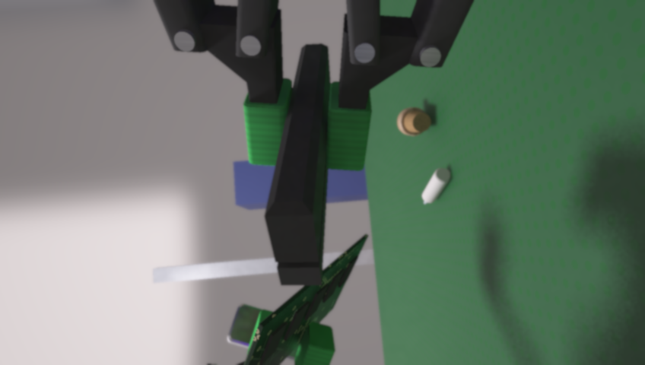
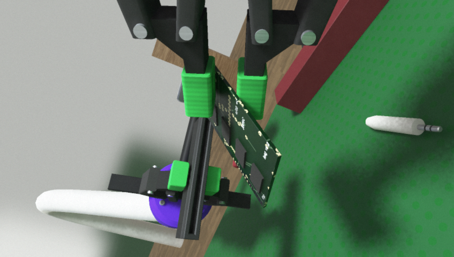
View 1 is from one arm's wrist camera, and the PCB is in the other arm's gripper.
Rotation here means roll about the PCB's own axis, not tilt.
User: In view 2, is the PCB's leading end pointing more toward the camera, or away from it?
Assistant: away
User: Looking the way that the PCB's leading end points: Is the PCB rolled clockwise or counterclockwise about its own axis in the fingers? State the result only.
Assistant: counterclockwise
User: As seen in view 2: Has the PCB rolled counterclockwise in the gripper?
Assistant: yes
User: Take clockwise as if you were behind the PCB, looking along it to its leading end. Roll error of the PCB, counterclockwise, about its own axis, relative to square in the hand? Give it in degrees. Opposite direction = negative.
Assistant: 31
